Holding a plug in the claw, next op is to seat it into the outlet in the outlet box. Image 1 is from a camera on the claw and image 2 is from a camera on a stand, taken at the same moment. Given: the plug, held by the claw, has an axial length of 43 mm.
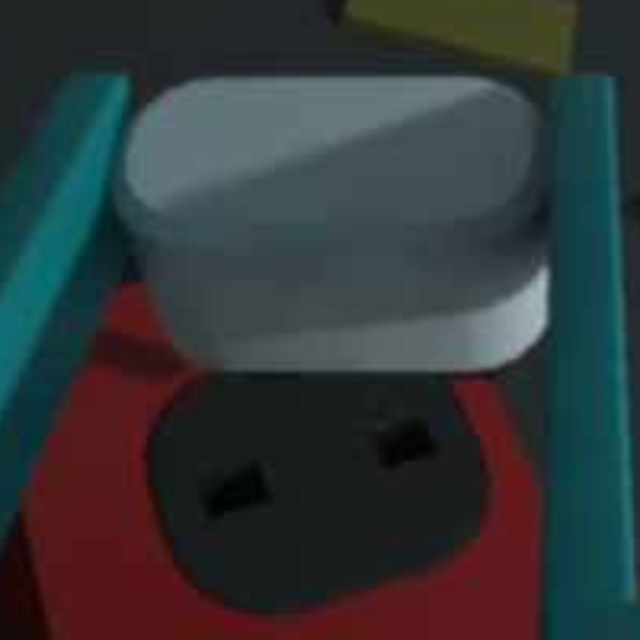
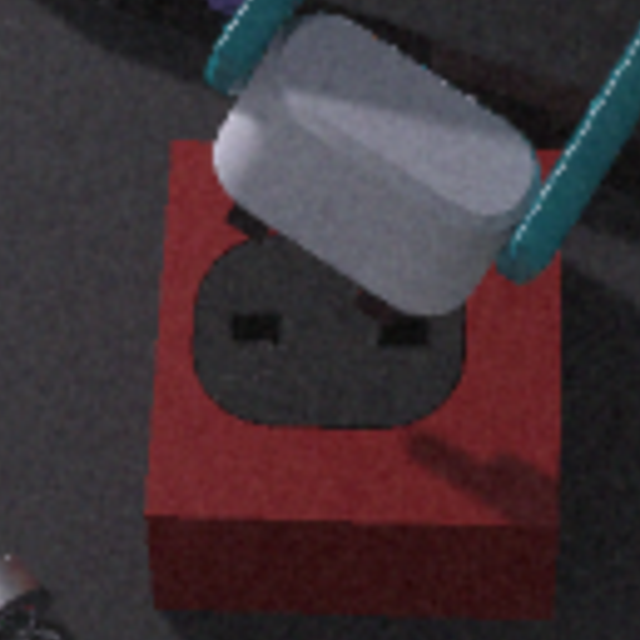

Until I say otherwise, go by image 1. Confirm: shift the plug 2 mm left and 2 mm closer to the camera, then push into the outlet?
No. Swing the plug's top 14.6° right and 11.7° farther from the camera, pivoting on its tip. Roll it 25.5° counterclockwise, as seen from its top. Then make that move, and guide it straight in.
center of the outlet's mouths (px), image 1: [321, 465]
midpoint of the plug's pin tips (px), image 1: [372, 364]
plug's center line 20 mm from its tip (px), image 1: [355, 274]
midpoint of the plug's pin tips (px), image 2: [310, 266]
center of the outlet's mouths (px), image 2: [329, 329]
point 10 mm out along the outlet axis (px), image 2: [329, 295]
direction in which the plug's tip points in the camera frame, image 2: [-0.32, 0.58, 0.75]
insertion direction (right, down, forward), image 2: [0.00, 0.62, 0.79]
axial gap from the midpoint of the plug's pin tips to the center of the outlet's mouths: 19 mm
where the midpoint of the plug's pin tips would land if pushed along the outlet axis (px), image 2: [312, 333]
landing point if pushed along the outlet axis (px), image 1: [339, 455]
